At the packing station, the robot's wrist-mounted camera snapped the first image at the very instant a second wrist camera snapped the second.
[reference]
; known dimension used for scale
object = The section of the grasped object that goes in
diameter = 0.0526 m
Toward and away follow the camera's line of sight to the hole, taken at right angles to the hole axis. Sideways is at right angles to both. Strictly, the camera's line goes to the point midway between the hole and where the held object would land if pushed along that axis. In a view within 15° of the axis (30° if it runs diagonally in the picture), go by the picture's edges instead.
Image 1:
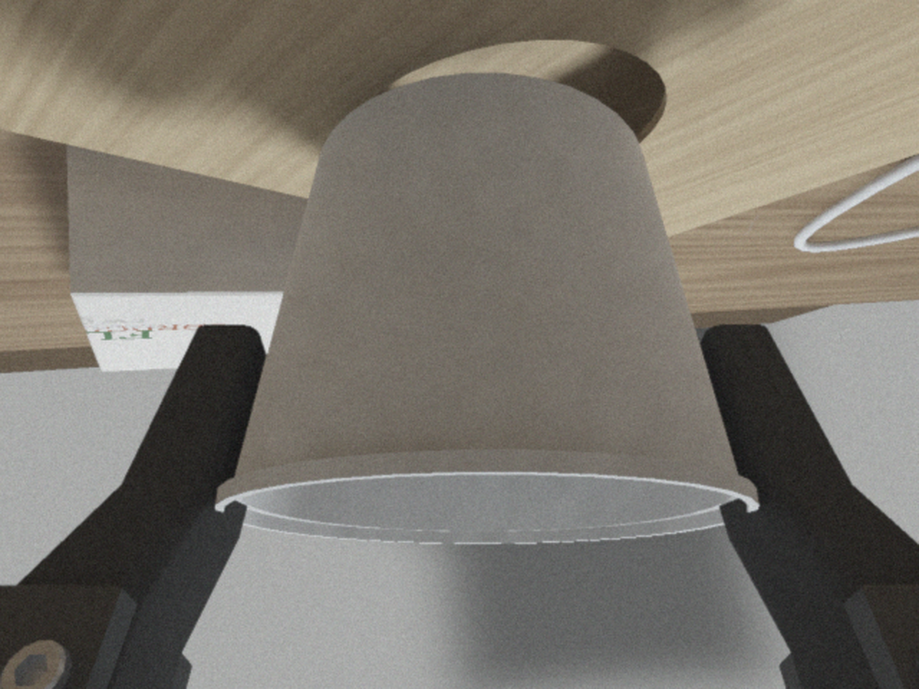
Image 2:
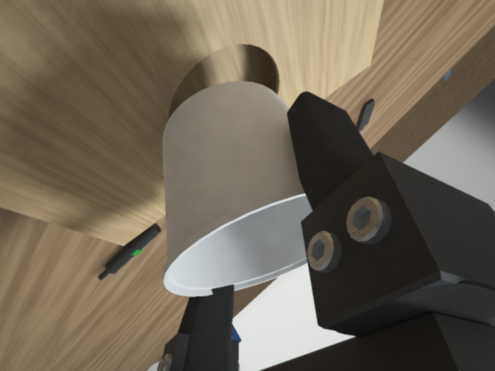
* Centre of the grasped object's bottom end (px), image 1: (479,192)
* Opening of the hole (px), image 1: (505,138)
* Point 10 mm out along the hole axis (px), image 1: (512,191)
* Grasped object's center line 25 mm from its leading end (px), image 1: (481,332)
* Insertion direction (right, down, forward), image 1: [-0.12, -0.98, 0.16]
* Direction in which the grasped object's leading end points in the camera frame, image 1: [0.00, -0.93, 0.37]
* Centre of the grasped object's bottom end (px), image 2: (227,137)
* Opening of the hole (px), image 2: (228,108)
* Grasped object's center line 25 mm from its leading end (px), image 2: (247,184)
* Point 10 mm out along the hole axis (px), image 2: (240,122)
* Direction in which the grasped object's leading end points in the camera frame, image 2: [-0.33, -0.79, 0.52]
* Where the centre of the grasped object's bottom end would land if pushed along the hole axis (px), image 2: (213,120)
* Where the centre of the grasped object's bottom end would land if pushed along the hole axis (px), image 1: (470,126)
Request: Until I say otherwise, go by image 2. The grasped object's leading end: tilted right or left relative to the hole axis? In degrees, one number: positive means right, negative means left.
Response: 13
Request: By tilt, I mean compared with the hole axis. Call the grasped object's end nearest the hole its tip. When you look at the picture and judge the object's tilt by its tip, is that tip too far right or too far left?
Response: The tip is too far right.
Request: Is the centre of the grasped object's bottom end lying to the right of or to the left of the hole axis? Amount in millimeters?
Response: 8.2 mm left
